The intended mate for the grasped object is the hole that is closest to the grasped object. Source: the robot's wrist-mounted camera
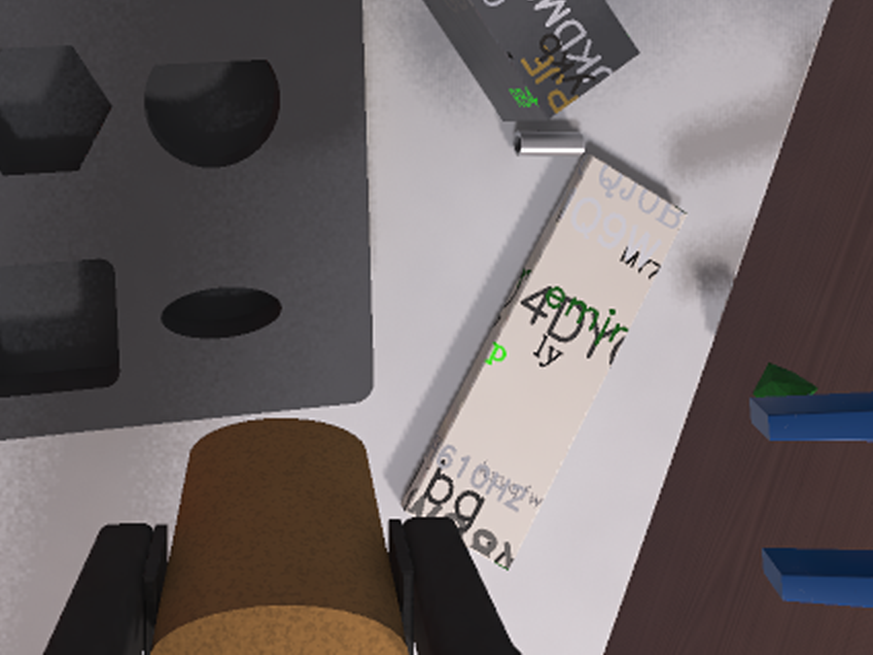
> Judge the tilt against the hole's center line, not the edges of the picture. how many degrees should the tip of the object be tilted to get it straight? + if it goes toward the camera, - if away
+4°
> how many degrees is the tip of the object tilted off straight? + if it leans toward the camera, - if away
-4°
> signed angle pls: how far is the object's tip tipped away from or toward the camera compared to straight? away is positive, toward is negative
+4°
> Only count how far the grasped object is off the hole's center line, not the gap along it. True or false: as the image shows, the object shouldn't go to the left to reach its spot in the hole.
False
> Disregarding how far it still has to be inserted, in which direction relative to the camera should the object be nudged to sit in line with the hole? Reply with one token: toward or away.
away
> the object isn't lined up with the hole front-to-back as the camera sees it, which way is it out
forward, toward the camera
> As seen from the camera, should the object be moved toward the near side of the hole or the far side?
far
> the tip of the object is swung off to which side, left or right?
right
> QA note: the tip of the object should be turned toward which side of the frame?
Left
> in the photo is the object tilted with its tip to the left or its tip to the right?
right
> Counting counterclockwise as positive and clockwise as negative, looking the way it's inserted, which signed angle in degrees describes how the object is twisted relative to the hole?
-2°
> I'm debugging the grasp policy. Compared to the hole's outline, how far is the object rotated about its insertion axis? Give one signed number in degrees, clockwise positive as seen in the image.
2°
